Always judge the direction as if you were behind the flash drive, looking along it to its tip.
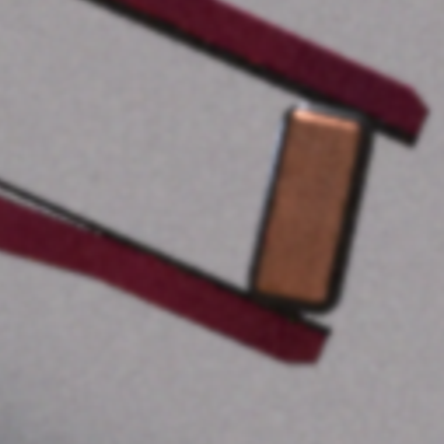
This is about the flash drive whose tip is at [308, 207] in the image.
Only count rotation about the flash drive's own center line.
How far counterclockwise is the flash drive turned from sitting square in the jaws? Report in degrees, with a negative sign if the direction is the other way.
-12
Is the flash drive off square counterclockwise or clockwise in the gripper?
Clockwise
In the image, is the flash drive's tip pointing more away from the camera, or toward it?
Toward
